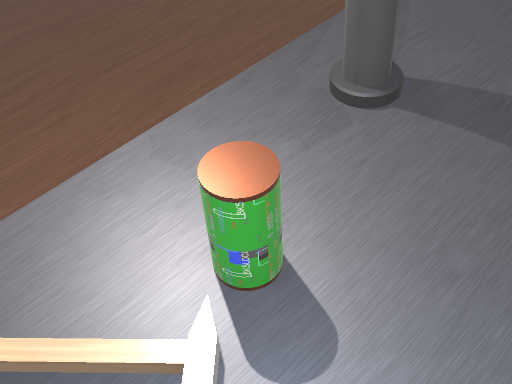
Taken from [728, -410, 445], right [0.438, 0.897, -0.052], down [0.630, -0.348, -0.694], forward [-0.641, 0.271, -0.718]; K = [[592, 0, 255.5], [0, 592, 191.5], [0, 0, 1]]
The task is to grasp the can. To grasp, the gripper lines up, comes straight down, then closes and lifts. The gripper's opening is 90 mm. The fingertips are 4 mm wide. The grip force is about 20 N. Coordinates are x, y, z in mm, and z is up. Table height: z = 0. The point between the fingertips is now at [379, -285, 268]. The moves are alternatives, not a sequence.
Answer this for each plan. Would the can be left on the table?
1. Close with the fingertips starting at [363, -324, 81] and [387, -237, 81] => Yes
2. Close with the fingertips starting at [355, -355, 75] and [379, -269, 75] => Yes
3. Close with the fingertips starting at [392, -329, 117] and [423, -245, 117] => No
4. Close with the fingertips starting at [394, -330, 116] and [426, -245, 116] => No
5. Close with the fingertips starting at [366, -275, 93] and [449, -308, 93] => No
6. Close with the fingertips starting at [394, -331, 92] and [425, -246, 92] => No
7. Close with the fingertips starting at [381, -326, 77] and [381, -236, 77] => Yes
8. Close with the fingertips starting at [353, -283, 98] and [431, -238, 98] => Yes
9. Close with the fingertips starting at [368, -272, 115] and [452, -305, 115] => No
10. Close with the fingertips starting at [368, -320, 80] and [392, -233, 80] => Yes
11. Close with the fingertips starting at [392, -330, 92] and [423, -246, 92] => No
